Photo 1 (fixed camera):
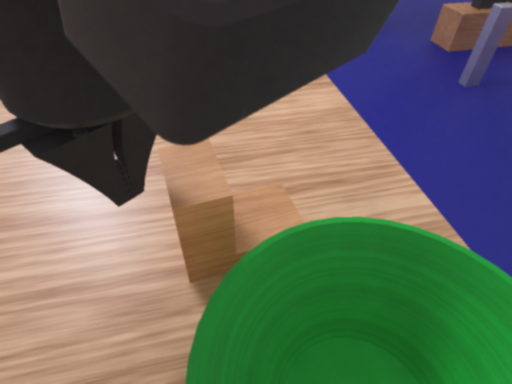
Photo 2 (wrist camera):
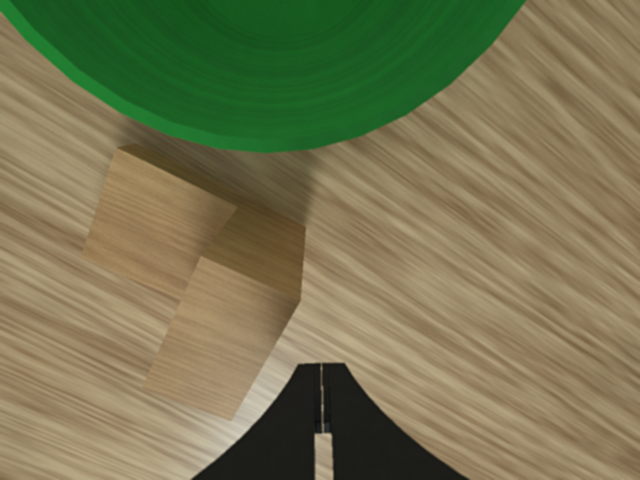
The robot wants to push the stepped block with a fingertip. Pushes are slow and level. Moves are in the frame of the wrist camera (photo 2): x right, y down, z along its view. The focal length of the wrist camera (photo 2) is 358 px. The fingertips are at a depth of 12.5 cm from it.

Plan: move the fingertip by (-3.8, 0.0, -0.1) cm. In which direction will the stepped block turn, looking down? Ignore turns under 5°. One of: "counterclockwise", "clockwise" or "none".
clockwise

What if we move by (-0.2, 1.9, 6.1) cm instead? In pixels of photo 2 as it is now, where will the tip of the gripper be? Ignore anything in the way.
(316, 363)

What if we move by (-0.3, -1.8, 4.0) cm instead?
(315, 296)
